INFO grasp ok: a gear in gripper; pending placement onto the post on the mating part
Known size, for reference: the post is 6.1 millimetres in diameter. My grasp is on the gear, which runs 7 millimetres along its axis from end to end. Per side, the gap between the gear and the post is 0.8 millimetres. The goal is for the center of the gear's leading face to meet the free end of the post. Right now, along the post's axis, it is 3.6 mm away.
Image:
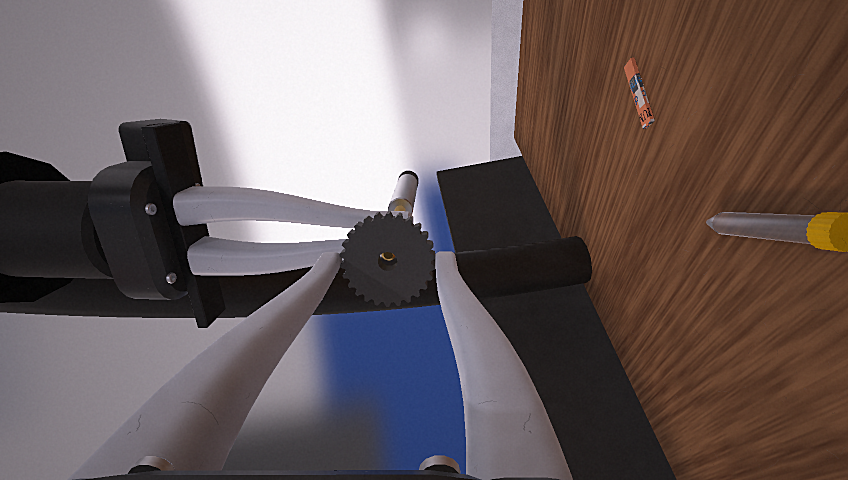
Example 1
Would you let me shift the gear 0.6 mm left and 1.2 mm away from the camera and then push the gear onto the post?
No. Swing the gear's tail end 11 degrees away from the camera, pivoting on its leading end. Then make that move, and push it straight on.

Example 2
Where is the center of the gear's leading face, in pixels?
(389,256)

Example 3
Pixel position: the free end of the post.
(388,255)

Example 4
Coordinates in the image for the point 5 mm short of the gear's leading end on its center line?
(388,259)

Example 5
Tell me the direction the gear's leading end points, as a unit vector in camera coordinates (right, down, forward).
[0.01, -0.22, 0.98]

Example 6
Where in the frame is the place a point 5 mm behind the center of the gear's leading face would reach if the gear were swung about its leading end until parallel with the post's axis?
(387,262)

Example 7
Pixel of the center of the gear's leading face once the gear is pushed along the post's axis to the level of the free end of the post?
(390,252)

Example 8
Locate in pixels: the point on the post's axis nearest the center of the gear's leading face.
(387,258)

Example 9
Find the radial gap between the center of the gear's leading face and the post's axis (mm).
1.3 mm
